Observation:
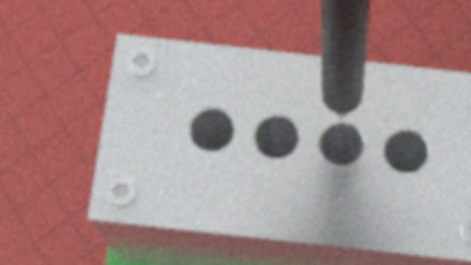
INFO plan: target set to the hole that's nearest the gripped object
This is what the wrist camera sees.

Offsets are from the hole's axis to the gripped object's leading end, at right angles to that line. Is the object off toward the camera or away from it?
away

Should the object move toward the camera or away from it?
toward

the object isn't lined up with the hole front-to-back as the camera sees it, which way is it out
back, away from the camera
